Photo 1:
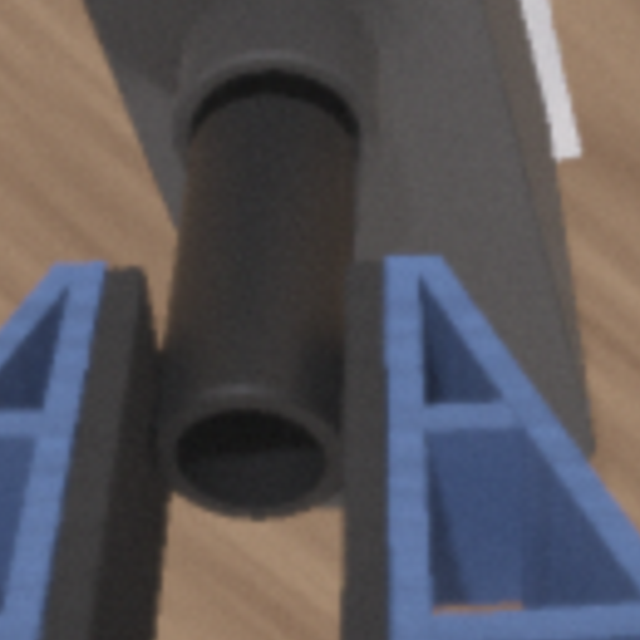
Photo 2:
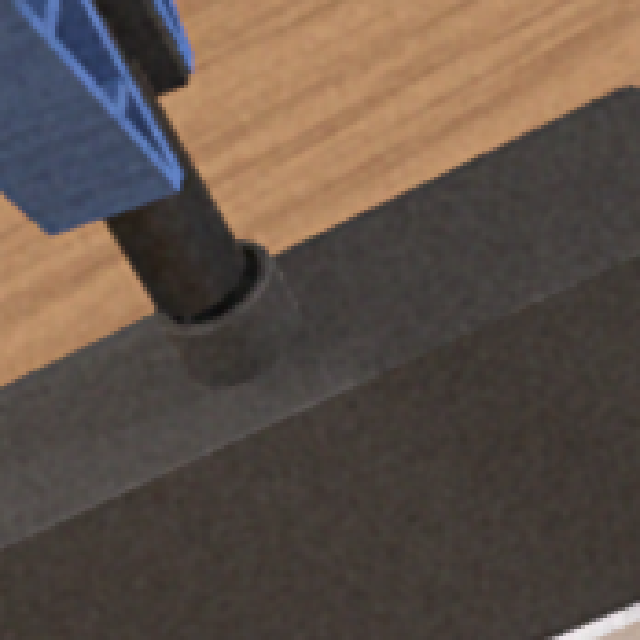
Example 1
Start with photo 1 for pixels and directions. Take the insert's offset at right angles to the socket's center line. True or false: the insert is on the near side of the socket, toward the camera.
False
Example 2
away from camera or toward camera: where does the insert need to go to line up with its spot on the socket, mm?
toward camera, 1.1 mm
